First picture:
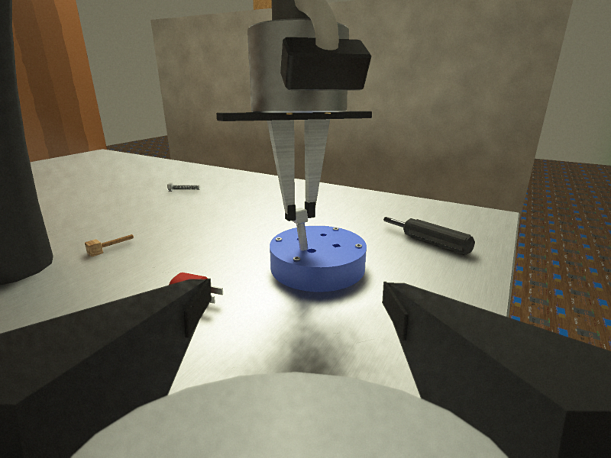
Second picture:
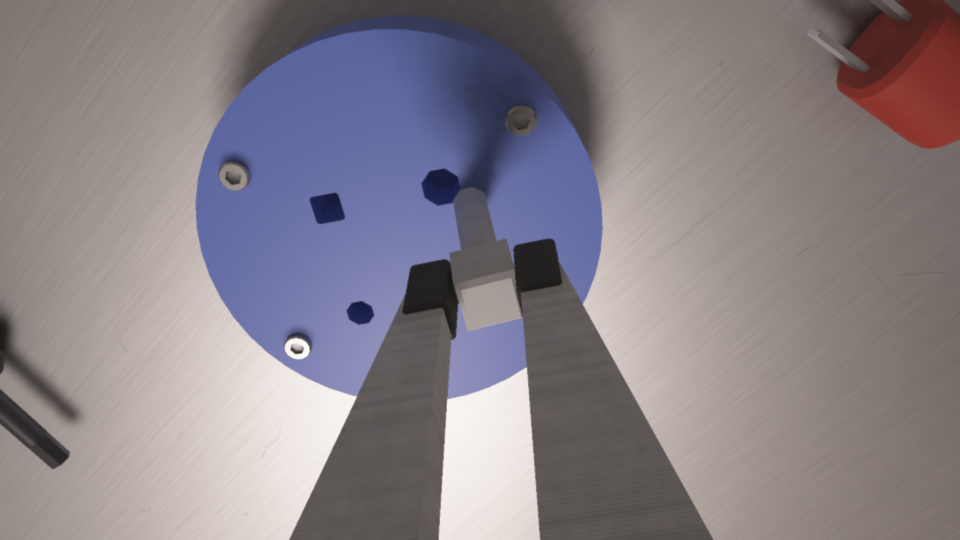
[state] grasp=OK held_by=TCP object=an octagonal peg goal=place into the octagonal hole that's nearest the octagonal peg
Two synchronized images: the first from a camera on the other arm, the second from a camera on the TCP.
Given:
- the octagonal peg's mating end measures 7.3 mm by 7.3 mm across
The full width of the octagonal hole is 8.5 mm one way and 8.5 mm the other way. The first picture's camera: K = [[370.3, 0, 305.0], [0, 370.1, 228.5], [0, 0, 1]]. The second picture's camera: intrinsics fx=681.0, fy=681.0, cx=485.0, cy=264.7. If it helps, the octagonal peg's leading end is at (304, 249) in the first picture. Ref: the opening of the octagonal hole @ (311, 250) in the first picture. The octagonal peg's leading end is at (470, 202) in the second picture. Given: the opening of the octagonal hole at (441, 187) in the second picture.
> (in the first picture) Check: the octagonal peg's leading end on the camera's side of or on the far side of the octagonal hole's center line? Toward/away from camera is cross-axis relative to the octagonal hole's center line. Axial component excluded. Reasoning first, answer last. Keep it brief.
The first picture: tip at (304, 249), octagonal hole at (311, 250)
The second picture: tip at (470, 202), octagonal hole at (441, 187)
Let g be the gap along the axis, d the offset away from the first picture's camera, and s the offset to the right in the first picture
s ≈ -7.1 mm
In the first picture it looks 1.4 mm out along the axis: 0.9 g + 0.44 d + 0.01 s = 1.4
In the second picture it looks 2.5 mm out along the axis: 0.34 g + 0.94 d - 0.09 s = 2.5
Solving: g = 0.8 mm, d = 1.7 mm
Final answer: Far side
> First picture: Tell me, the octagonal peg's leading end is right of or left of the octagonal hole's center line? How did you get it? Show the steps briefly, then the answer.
Tip at (304, 249), octagonal hole at (311, 250)
Gap along the axis ≈ 0.8 mm
Pushed straight in, it lands at (304, 249)
Its miss has a component of 7.6 px left
Scale that way ≈ 1.07 px/mm
Offset = 7.6 / 1.07 = 7.1 mm
Final answer: Left
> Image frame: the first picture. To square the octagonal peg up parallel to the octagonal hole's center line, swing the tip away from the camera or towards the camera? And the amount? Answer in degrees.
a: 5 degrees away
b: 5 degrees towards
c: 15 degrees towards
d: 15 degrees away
a
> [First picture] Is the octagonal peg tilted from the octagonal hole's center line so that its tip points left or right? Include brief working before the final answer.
Tip at (304, 249)
30 mm back along its center line: (299, 218)
If it were straight, that would be at (303, 219)
The difference has a component of 4.2 px left
At about 1.1 px/mm, that's 4.2 / 1.1 = 3.8 mm
Its rear end leans asin(3.8 / 30) = 7° that way, so its tip points right
Final answer: Right
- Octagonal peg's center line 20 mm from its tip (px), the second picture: (479, 248)
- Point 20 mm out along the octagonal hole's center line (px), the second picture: (436, 221)
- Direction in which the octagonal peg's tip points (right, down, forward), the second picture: [-0.12, -0.54, 0.83]
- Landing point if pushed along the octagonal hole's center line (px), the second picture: (470, 201)
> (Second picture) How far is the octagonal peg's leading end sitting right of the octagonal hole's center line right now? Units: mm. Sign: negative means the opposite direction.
6.8
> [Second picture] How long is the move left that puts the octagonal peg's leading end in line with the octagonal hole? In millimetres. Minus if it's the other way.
6.8
